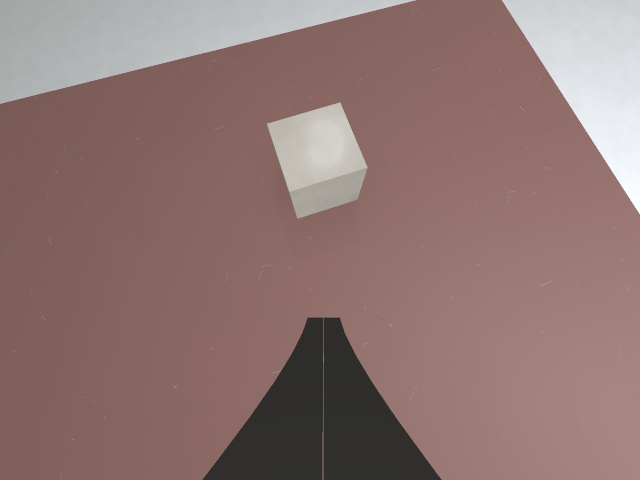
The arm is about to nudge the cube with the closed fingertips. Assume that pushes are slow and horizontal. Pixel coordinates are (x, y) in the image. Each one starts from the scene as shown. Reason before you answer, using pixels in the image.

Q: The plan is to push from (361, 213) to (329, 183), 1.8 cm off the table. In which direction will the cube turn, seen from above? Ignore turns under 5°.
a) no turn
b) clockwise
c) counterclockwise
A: Center of mass: (316, 165)
Looking along the push, its line passes 0.1 cm right of the center of mass.
That leaves almost no lever to turn it.
Answer: a

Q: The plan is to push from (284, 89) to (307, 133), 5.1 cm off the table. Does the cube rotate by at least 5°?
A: Center of mass: (316, 165)
The line of the push goes through the center of mass.
That leaves almost no lever to turn it.
Answer: No.
